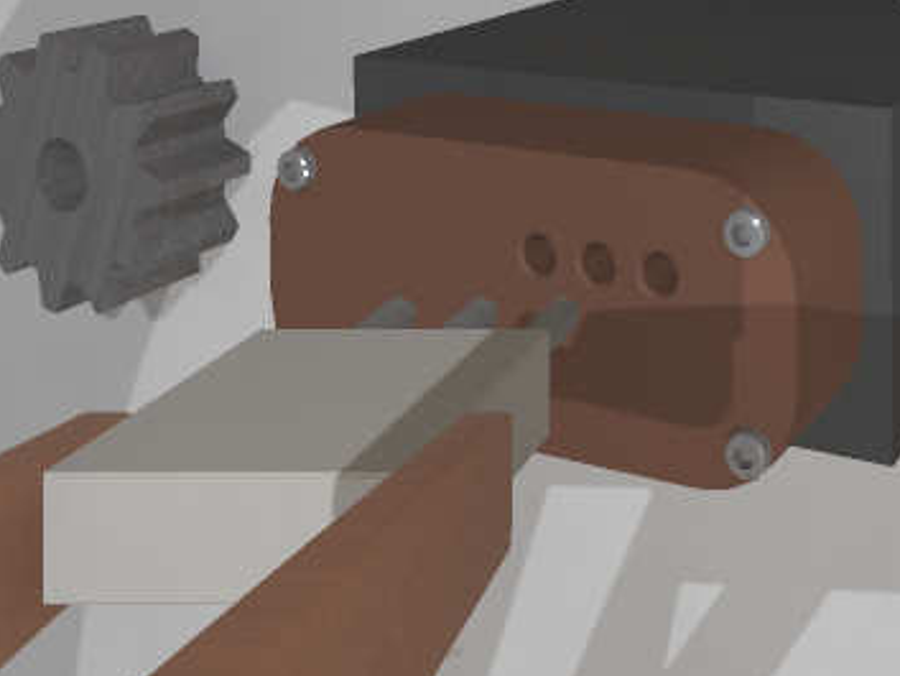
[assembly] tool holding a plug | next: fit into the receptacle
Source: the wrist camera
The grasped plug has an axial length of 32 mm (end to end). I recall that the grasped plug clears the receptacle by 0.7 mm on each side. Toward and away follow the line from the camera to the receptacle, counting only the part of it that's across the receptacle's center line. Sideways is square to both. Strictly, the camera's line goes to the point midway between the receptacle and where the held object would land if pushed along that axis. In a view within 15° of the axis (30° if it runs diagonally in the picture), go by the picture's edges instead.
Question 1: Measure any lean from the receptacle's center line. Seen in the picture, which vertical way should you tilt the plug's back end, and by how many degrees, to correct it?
Up, 7.9°
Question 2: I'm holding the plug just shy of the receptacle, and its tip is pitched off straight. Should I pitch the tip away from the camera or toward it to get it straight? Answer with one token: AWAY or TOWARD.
TOWARD
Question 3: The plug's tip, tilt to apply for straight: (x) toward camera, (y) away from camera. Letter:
x
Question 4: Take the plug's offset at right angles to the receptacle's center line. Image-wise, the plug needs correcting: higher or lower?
Lower
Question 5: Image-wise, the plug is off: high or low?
High
